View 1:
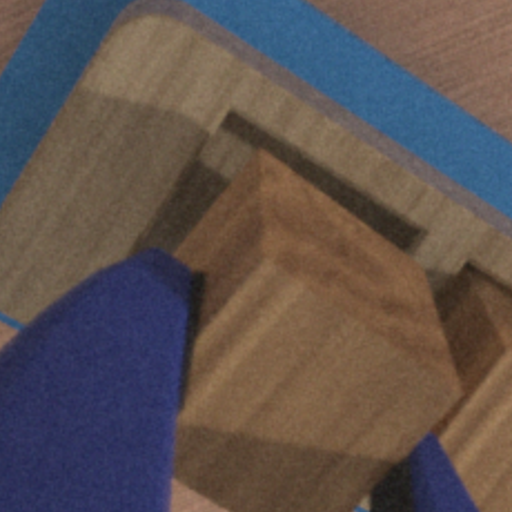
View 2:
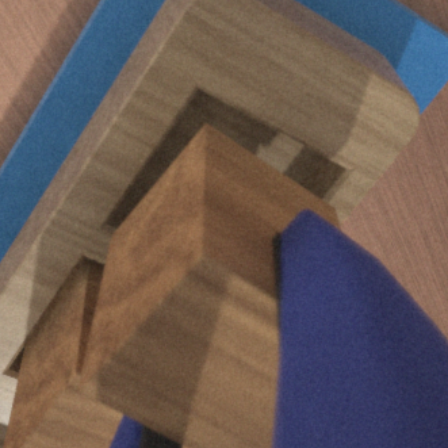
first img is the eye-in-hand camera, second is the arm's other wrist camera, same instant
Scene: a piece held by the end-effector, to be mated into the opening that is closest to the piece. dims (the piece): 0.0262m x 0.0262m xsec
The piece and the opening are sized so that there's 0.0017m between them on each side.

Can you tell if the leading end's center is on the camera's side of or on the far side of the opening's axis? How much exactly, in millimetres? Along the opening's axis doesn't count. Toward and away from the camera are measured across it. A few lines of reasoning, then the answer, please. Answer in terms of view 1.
View 1: leading end at (279, 283), opening at (265, 265)
View 2: leading end at (222, 221), opening at (227, 199)
Let g be the gap along the axis, d the offset away from view 1's camera, and s the offset to the right in view 1
s ≈ 1.6 mm
In view 1 it looks 2.5 mm out along the axis: 0.34 g + 0.94 d - 0.01 s = 2.5
In view 2 it looks 3.5 mm out along the axis: 0.56 g - 0.02 d + 0.83 s = 3.5
Solving: g = 3.9 mm, d = 1.3 mm
Answer: far side, 1.3 mm

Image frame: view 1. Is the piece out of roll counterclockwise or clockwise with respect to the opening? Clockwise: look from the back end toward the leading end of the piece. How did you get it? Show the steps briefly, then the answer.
Across its leading end, its midline runs from (195, 225) to (358, 338)
Matched to the opening, that would run from (190, 231) to (363, 332)
So it's rolled about 4° clockwise
Answer: clockwise

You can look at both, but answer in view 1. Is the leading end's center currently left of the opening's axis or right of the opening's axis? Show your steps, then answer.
Leading end at (279, 283), opening at (265, 265)
Gap along the axis ≈ 3.9 mm
Pushed straight in, it lands at (278, 272)
Its miss has a component of 12.2 px right
Scale that way ≈ 7.71 px/mm
Offset = 12.2 / 7.71 = 1.6 mm
Answer: right

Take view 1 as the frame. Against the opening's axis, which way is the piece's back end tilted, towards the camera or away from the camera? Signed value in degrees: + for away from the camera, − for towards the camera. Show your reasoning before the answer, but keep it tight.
If it were straight, the piece would be seen about 21° from end-on
It's seen about 25° from end-on
Its back end leans 25 - 21 = 4° away from the camera, so its leading end points towards the camera
Answer: 4
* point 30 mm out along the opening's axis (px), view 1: (273, 360)
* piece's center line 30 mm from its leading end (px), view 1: (286, 403)
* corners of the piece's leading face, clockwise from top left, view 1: (259, 145), (422, 265), (296, 407), (133, 301)
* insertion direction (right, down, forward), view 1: [-0.13, -0.38, 0.92]
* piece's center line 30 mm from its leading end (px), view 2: (224, 357)
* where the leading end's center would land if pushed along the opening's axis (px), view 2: (221, 207)

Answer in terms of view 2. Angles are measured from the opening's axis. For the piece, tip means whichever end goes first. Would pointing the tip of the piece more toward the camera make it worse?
No

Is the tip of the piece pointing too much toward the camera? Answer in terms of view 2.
No
